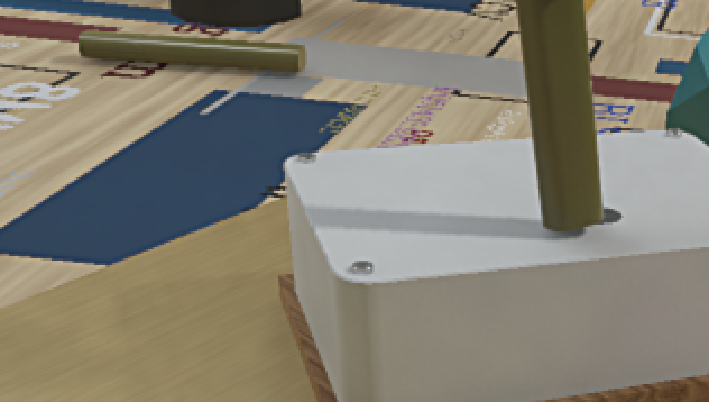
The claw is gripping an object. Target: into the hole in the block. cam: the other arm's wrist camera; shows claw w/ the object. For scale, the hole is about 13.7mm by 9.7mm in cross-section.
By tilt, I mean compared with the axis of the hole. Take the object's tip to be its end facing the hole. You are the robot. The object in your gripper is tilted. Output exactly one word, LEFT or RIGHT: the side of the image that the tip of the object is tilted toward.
RIGHT

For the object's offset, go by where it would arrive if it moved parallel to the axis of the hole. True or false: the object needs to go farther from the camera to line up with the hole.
True

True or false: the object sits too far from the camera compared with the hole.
False

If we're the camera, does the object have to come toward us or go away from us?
away from us

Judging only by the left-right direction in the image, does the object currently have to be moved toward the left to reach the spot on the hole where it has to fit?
No

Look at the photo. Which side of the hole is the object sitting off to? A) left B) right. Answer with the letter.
A
